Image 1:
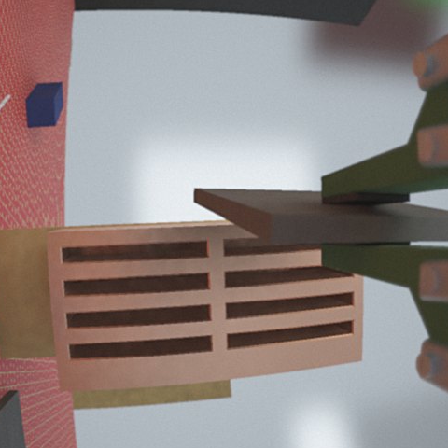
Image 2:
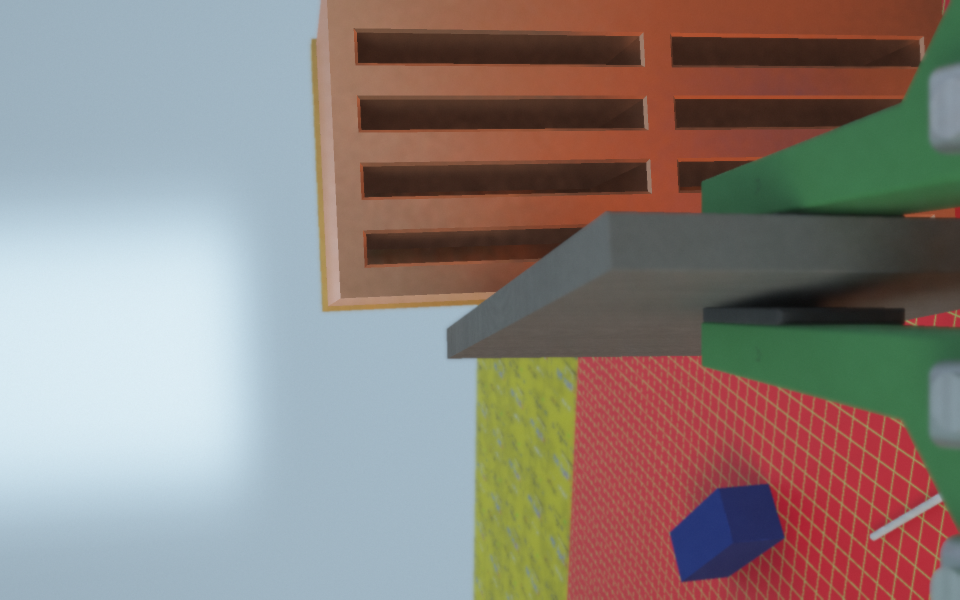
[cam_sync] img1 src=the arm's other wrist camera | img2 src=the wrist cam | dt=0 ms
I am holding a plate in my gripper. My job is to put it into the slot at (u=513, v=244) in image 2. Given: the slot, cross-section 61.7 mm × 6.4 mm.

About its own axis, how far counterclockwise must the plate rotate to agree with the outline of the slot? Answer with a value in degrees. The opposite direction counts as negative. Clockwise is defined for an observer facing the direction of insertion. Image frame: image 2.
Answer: 2
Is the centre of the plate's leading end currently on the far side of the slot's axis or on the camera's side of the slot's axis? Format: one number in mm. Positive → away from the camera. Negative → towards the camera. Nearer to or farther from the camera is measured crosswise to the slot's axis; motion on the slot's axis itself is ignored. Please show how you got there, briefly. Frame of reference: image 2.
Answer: Image 2: tip at [593, 342], slot at [513, 244]
Image 1: tip at [265, 196], slot at [291, 244]
Let g be the gap along the axis, d the offset away from image 2's camera, and s the offset downward in image 2
s ≈ 22.8 mm
In image 2 it looks 8.0 mm out along the axis: 0.25 g + 0.94 d - 0.22 s = 8.0
In image 1 it looks -14.3 mm out along the axis: 0.36 g - 0.89 d - 0.28 s = -14.3
Solving: g = 7.4 mm, d = 11.9 mm
Answer: 11.9
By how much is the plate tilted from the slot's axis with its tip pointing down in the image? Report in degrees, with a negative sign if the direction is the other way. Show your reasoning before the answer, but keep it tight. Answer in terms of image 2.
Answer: Tip at [593, 342]
50 mm back along its center line: [693, 309]
If it were straight, that would be at [695, 345]
The difference has a component of 36.1 px up in the image
At about 6.43 px/mm, that's 36.1 / 6.43 = 5.6 mm
Its rear end leans asin(5.6 / 50) = 6° that way, so its tip points down in the image
Answer: 6
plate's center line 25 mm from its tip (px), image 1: [285, 201]
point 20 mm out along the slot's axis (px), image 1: [309, 247]
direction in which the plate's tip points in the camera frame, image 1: [-0.20, -0.15, 0.97]
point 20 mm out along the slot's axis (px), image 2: [538, 234]
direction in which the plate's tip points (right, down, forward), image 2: [-0.19, 0.15, 0.97]
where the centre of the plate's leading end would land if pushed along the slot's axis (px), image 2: [583, 342]
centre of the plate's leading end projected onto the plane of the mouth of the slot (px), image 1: [260, 197]
